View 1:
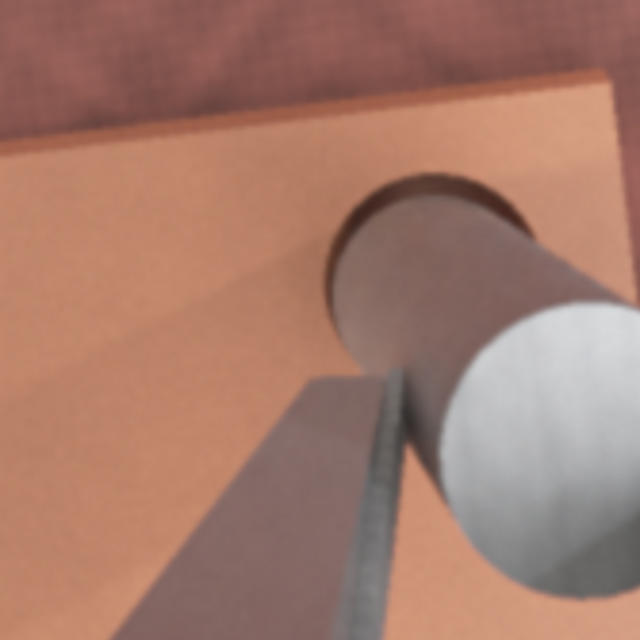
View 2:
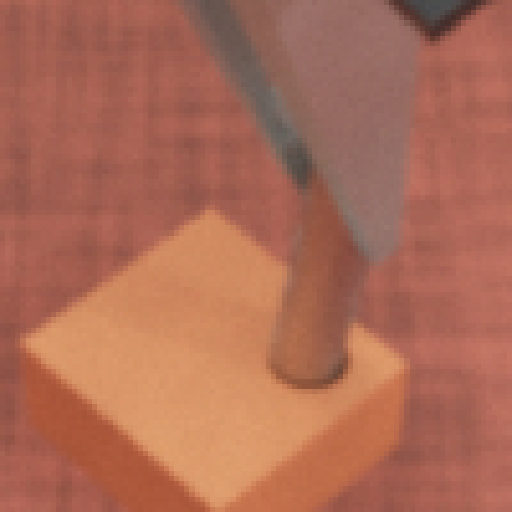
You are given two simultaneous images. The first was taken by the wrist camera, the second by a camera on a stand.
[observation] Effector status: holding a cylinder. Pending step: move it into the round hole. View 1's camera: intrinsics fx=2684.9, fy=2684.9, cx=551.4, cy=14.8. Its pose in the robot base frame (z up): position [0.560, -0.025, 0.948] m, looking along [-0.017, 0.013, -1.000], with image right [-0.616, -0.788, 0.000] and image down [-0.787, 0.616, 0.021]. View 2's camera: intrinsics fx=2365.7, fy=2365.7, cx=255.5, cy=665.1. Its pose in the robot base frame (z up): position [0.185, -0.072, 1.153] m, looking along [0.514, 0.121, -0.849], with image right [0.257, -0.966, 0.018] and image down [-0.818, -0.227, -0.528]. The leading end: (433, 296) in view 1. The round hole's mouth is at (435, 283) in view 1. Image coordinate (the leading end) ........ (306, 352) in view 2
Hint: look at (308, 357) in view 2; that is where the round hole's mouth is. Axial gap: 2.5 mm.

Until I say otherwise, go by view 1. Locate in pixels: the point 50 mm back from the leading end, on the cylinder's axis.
(518, 381)
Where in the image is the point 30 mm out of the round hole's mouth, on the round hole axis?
(418, 329)
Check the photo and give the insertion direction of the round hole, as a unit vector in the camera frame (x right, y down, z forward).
[0.00, -0.02, 1.00]
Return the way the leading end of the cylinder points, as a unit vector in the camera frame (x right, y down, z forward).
[-0.16, -0.02, 0.99]
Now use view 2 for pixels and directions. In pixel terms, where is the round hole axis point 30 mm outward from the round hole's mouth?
(313, 274)
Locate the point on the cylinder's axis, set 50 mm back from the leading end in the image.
(337, 232)
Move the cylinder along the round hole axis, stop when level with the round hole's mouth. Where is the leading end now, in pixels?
(306, 358)
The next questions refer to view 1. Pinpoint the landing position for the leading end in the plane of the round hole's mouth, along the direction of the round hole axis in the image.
(434, 292)
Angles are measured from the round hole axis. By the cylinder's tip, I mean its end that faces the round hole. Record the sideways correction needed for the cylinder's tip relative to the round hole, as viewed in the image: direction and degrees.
Right, 9°
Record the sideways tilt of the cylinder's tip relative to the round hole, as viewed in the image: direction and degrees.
Left, 9°
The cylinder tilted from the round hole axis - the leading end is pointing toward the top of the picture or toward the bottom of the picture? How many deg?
0 degrees
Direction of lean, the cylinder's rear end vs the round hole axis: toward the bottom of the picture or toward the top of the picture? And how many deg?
0 degrees
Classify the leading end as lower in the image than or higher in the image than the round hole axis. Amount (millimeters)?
lower, 0.8 mm
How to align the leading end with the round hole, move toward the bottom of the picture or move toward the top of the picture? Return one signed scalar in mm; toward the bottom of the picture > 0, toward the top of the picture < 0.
-0.8
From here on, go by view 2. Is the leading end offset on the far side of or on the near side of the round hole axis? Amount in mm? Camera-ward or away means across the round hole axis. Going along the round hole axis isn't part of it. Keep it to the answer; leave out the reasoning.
near side, 0.5 mm
